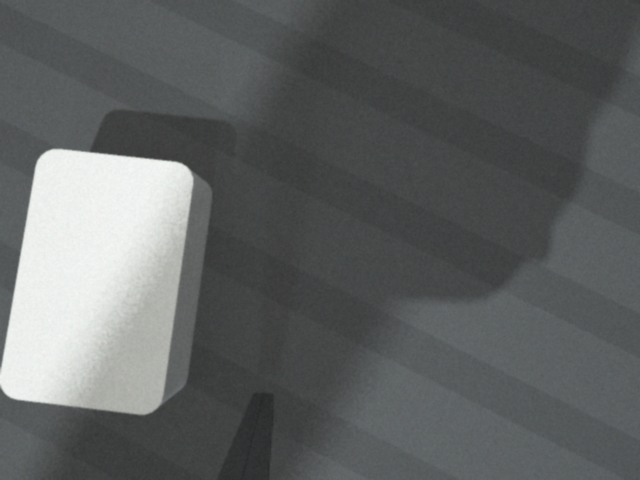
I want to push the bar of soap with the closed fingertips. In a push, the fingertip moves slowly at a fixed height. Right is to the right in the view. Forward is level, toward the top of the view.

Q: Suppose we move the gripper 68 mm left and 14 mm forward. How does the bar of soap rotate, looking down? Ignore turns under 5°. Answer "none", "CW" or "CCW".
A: CW

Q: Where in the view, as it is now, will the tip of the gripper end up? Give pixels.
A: (66, 356)

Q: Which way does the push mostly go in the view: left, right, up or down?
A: left
